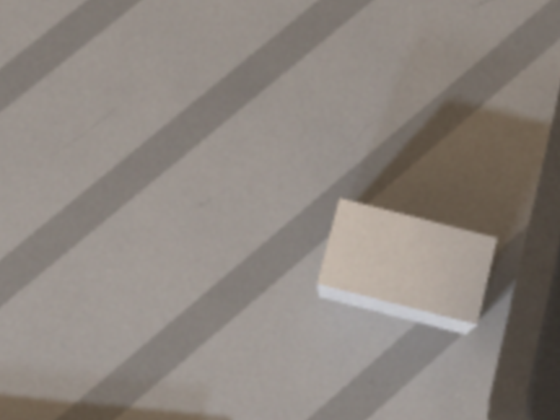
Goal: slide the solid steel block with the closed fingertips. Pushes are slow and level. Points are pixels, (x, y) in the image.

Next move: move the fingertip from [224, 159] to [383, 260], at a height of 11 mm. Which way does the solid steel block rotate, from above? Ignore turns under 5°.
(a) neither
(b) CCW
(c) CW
a

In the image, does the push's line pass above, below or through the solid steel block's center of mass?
Through it

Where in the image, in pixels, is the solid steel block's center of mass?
[404, 268]

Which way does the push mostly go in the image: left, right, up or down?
right
